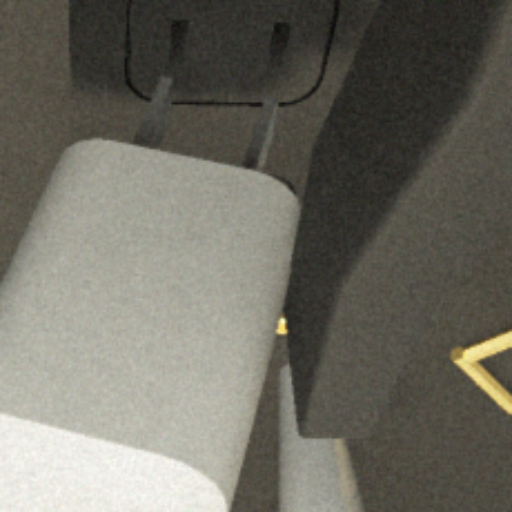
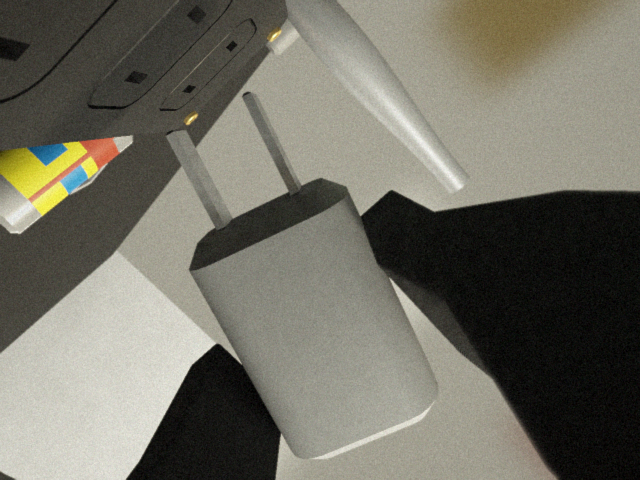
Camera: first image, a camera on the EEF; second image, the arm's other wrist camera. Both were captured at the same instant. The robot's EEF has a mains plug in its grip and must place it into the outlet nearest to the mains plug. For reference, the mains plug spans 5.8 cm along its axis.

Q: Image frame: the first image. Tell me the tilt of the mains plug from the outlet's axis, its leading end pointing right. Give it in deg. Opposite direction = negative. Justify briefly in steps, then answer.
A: Leading end at [217, 105]
50 mm back along its center line: [93, 443]
If it were straight, that would be at [249, 469]
The difference has a component of 152.0 px left
At about 10.68 px/mm, that's 152.0 / 10.68 = 14.2 mm
Its back end leans asin(14.2 / 50) = 16° that way, so its leading end points right
Answer: 16

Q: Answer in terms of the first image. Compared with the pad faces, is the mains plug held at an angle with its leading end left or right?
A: right

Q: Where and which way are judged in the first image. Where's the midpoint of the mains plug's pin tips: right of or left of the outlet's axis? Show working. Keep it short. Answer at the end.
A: Leading end at [217, 105], outlet at [228, 42]
Gap along the axis ≈ 10.7 mm
Pushed straight in, it lands at [212, 48]
Its miss has a component of 16.4 px left
Scale that way ≈ 7.97 px/mm
Offset = 16.4 / 7.97 = 2.1 mm
Answer: left

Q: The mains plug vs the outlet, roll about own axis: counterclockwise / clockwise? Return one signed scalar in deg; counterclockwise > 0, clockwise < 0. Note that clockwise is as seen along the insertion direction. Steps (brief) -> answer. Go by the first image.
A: Across its leading end, its midline runs from [161, 94] to [275, 117]
Matched to the outlet, that would run from [161, 92] to [275, 118]
So it's rolled about 2° counterclockwise
Answer: 2

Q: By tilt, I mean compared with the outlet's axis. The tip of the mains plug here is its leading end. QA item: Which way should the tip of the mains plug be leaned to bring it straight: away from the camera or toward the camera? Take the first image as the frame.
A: The tip should be leaned 4° toward the camera.

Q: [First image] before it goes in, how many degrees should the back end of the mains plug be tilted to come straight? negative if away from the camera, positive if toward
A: -4°

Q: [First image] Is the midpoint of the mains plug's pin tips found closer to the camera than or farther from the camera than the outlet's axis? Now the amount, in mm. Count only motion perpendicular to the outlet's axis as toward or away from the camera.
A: farther, 0.5 mm

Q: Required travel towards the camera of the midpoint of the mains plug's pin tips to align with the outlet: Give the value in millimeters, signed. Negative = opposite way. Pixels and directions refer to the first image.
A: 0.5
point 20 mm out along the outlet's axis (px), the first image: [240, 154]
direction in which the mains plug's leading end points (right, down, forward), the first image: [0.29, -0.74, 0.60]
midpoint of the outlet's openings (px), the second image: [166, 46]
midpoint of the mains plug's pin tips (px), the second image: [211, 112]
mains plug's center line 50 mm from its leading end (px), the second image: [349, 380]
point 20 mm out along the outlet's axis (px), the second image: [262, 149]
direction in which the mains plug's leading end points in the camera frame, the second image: [-0.43, -0.88, -0.22]
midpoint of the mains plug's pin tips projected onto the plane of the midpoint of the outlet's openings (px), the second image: [159, 56]

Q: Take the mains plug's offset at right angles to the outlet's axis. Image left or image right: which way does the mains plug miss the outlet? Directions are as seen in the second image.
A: Image left

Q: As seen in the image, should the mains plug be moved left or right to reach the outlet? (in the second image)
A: Right
